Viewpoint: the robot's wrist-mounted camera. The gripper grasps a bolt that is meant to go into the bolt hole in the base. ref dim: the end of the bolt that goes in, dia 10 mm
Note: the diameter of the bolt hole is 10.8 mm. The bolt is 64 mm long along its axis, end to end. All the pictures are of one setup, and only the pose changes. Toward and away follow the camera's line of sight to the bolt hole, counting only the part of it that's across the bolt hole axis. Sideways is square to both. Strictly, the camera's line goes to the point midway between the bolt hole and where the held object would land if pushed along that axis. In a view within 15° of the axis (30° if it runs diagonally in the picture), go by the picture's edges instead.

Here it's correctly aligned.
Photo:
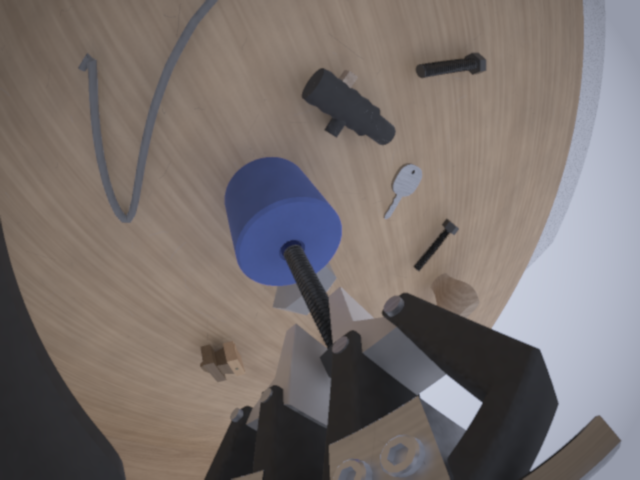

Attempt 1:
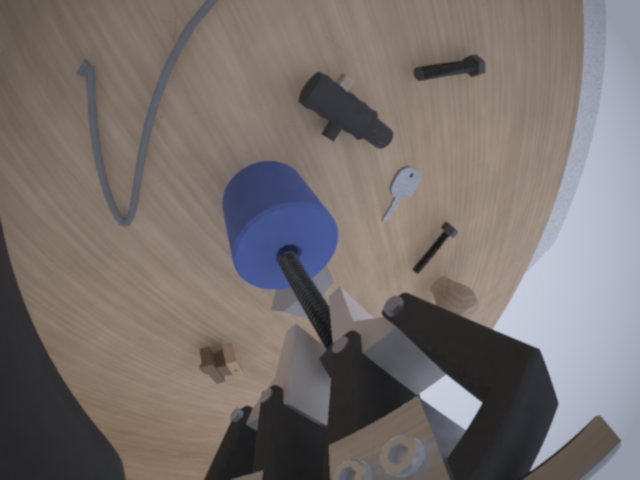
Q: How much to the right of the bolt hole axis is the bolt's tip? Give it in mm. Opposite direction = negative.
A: -1.6
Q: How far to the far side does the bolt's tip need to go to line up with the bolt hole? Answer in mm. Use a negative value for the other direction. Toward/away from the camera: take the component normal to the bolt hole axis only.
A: -1.0
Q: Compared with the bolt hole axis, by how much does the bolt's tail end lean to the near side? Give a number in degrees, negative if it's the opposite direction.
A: 2

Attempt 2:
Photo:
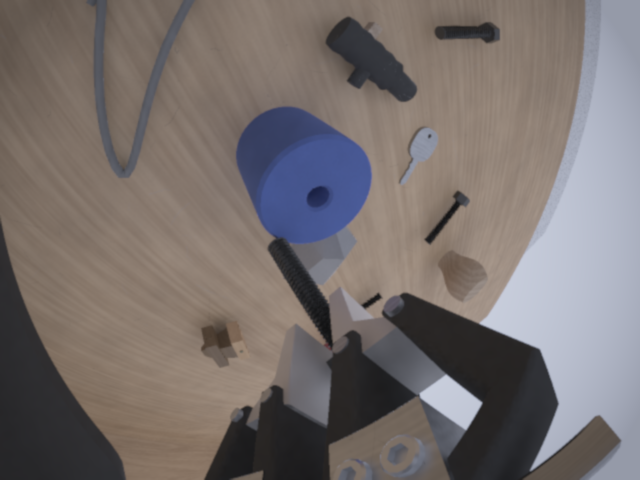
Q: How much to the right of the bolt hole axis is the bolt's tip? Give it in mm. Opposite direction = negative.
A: -26.1
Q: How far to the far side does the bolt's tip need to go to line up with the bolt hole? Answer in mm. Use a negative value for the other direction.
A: -8.9
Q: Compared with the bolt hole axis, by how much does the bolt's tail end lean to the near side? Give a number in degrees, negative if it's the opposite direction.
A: -12

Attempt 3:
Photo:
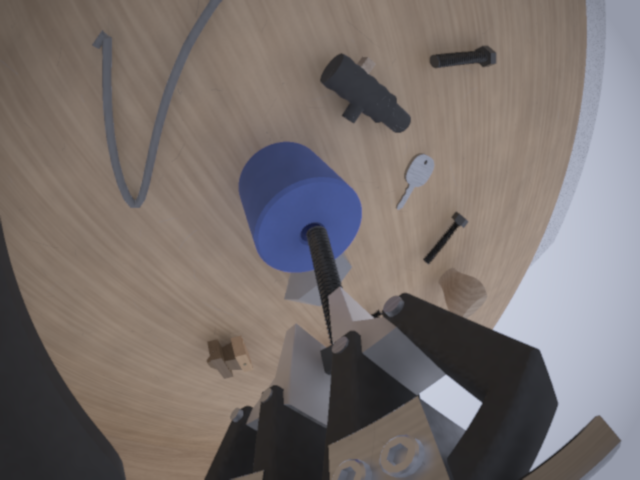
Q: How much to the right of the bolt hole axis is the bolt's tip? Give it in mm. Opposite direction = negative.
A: 2.1
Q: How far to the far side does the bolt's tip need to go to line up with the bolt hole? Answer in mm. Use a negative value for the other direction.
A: 0.5
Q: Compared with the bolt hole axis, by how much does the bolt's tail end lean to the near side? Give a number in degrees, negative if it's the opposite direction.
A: -4

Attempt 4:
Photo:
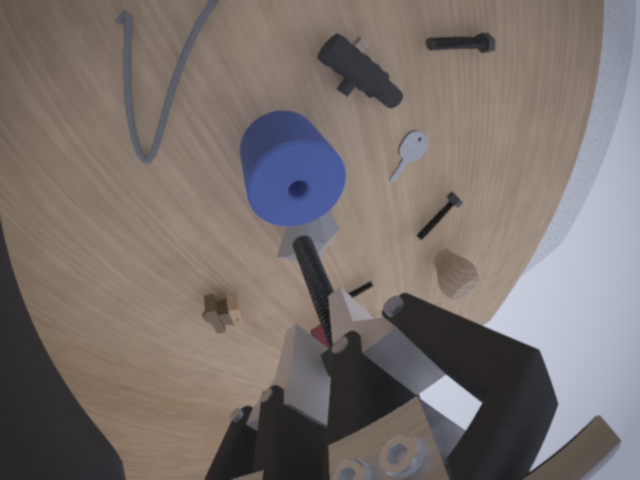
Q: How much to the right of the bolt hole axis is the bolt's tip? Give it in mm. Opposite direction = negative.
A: -8.4
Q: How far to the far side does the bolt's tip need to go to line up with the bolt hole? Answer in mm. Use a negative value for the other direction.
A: -7.8
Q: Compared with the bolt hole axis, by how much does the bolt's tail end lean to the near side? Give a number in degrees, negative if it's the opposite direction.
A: 0
